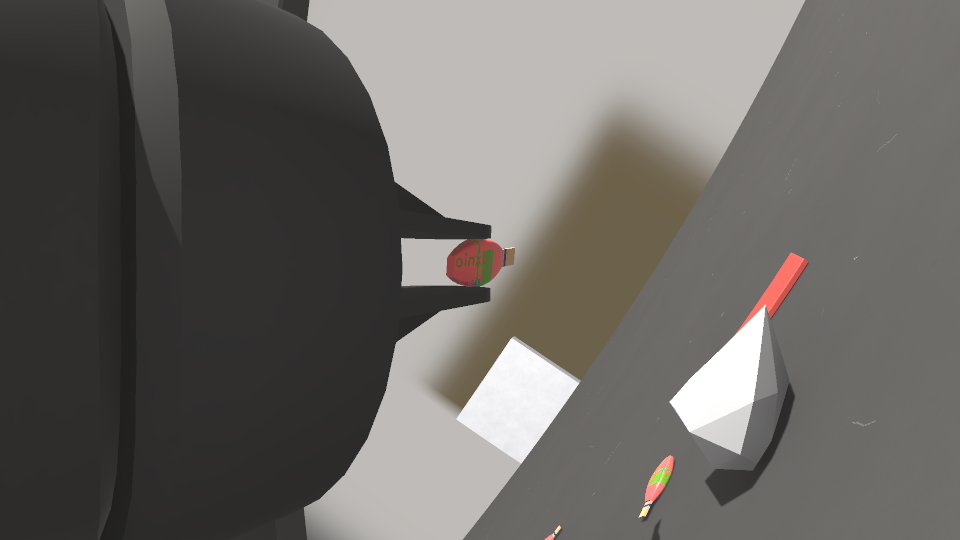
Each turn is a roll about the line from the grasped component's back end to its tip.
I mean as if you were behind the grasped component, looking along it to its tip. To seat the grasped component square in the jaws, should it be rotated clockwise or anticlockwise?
anticlockwise
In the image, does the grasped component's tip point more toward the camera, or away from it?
away
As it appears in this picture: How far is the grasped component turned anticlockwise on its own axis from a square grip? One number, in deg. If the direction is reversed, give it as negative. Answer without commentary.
-7
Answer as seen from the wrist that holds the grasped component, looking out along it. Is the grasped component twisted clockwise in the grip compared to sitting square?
yes
